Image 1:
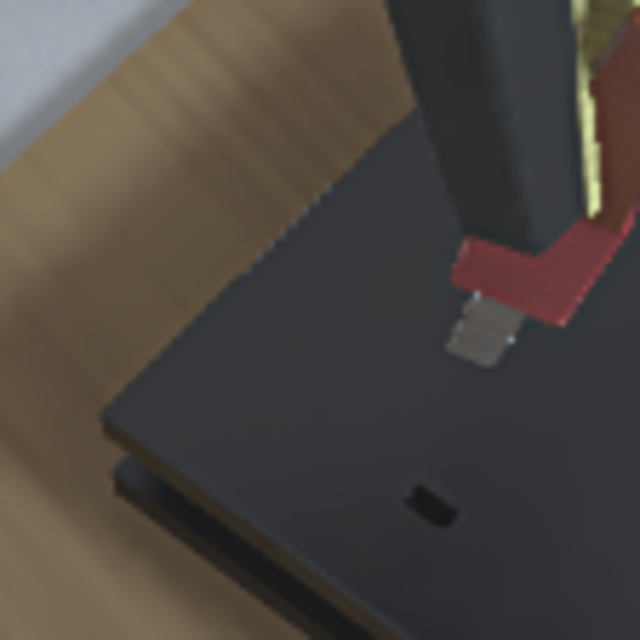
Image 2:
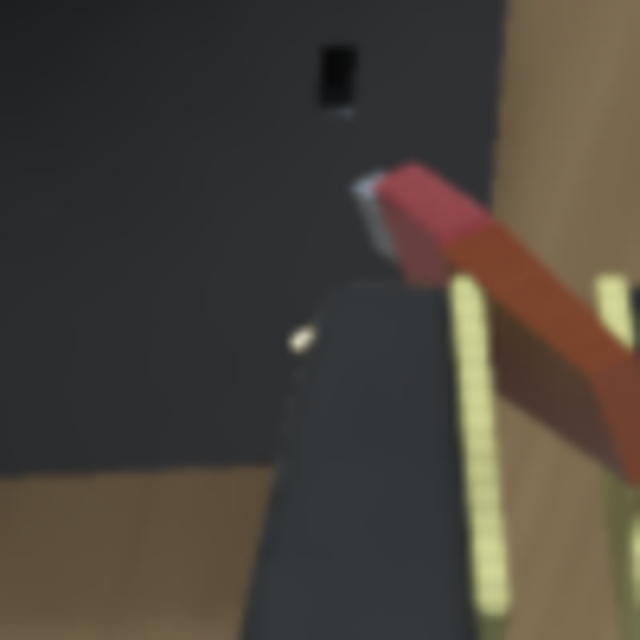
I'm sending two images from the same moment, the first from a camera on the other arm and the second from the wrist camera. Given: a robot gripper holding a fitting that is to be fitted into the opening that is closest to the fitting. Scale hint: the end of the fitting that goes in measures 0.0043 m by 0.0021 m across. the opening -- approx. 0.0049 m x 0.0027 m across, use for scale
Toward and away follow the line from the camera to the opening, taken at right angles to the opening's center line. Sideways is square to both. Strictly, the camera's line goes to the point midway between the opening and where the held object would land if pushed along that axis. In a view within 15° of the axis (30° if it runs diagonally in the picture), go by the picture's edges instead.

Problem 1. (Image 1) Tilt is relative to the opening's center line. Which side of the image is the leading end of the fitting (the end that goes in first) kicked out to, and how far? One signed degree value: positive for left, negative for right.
11°

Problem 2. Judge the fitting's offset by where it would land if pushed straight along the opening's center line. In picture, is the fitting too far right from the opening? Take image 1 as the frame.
Yes

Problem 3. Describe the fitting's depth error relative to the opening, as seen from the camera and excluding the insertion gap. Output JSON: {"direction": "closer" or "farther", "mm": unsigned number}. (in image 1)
{"direction": "farther", "mm": 1.9}

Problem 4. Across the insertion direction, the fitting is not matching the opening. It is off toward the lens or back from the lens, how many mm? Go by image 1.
Back from the lens, 1.9 mm.

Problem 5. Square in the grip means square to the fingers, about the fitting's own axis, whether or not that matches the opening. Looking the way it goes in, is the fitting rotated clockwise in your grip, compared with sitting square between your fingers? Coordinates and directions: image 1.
No

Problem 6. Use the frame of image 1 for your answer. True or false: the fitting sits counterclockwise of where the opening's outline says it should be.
True.

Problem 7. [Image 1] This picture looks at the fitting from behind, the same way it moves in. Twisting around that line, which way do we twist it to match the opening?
Clockwise.

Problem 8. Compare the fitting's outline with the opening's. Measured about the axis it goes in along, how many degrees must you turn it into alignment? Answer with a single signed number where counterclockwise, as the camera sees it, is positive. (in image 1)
-22 degrees

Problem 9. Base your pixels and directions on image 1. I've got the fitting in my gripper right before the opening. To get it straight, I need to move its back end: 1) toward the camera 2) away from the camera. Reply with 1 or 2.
2

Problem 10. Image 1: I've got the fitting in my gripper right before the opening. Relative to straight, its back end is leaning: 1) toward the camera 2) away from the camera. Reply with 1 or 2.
1

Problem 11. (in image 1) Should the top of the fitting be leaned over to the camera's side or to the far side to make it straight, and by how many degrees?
To the far side, 6 degrees.
